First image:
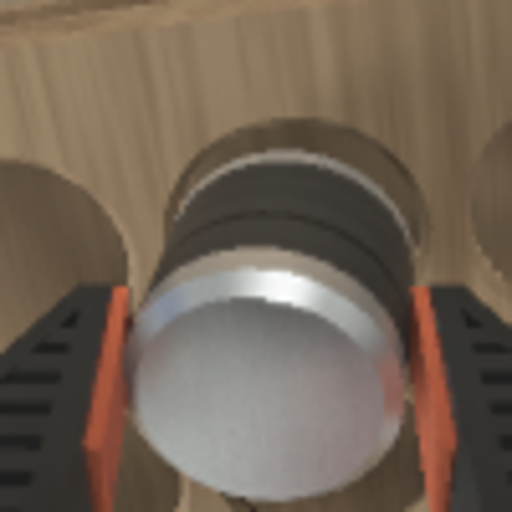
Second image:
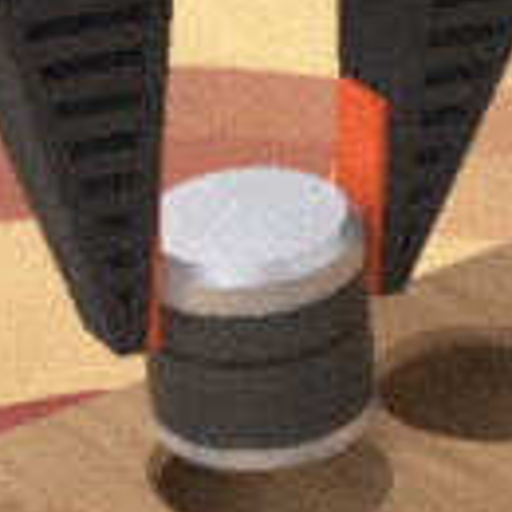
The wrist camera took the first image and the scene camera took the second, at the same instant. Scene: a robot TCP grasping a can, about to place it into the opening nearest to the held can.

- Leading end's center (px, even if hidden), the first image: (293, 253)
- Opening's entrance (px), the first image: (297, 239)
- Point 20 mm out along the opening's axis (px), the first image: (293, 323)
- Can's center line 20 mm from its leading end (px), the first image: (273, 342)
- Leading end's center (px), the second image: (266, 419)
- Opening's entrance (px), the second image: (275, 468)
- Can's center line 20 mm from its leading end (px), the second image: (253, 292)
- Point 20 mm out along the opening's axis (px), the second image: (274, 339)
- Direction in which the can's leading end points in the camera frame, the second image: [0.07, 0.87, 0.49]
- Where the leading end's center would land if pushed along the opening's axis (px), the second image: (266, 463)
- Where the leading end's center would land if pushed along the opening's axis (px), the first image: (294, 227)
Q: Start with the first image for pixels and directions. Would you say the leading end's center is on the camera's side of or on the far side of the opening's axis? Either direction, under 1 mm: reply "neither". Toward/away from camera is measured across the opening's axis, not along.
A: Camera's side
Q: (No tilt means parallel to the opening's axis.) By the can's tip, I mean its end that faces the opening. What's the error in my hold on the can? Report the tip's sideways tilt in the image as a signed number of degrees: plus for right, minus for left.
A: 5°
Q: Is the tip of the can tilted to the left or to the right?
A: The tip is tilted to the right.
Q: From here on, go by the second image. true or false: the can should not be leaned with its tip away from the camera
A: true
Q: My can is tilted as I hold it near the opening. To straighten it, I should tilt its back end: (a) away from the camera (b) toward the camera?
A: a
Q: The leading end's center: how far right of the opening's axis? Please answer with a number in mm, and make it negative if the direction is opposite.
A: -1.2
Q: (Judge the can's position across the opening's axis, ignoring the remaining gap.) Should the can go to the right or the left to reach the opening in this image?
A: The right
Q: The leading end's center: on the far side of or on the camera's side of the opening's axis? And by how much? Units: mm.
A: 1.5 mm to the far side
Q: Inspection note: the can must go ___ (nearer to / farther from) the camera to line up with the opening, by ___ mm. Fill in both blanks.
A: Nearer to, 1.5 mm
